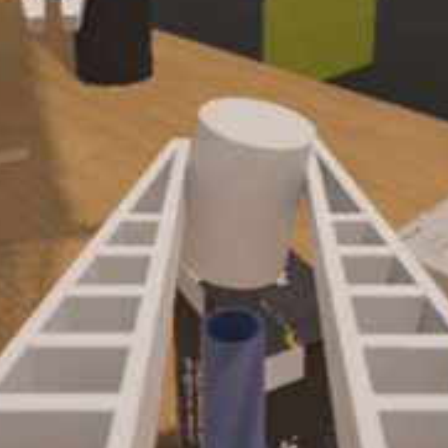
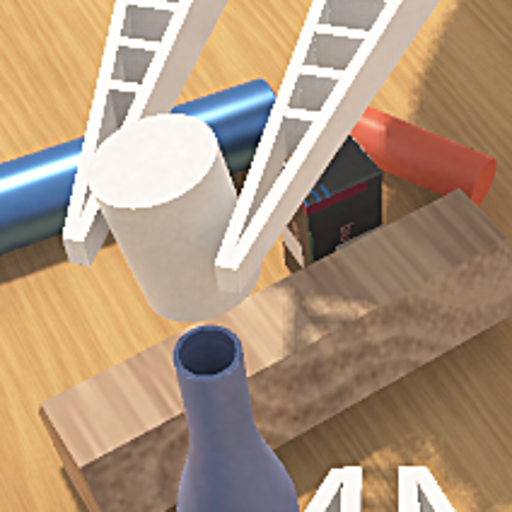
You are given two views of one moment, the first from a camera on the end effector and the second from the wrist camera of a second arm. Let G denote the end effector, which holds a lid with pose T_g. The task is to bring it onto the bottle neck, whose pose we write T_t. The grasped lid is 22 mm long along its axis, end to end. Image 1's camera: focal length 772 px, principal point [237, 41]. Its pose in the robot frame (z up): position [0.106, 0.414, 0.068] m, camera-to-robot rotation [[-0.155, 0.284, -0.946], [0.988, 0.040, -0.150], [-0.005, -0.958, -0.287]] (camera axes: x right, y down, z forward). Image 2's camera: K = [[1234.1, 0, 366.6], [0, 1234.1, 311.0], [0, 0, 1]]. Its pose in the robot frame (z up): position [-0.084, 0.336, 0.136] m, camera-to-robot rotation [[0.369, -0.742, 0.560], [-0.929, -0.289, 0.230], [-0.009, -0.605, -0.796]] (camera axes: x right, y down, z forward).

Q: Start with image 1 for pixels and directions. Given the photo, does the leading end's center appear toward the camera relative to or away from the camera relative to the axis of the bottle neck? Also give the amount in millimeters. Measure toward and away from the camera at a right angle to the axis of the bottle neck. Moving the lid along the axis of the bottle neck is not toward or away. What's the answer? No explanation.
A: toward, 2.6 mm
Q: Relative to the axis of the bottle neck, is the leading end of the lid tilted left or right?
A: left
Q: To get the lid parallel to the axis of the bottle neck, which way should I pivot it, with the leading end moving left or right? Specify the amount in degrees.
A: right, 11 degrees
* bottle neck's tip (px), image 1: [232, 326]
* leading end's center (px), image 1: [230, 255]
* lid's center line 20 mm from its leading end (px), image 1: [254, 135]
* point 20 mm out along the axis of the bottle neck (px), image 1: [231, 214]
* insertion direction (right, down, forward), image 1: [0.01, 0.96, 0.29]
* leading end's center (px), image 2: [203, 276]
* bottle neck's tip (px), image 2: [207, 352]
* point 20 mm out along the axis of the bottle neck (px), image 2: [190, 265]
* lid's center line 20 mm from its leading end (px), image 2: [157, 172]
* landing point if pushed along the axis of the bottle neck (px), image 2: [214, 338]
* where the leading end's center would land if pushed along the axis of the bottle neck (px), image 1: [230, 336]
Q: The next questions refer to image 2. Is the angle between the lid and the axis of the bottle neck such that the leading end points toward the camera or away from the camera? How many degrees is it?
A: toward, 5 degrees
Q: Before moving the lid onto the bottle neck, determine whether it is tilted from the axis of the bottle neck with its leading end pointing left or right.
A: right
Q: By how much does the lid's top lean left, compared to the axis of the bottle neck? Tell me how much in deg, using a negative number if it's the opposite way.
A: 9
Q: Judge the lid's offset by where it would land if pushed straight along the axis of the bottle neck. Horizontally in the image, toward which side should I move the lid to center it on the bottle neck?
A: The left.
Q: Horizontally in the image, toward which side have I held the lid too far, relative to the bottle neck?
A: The right.
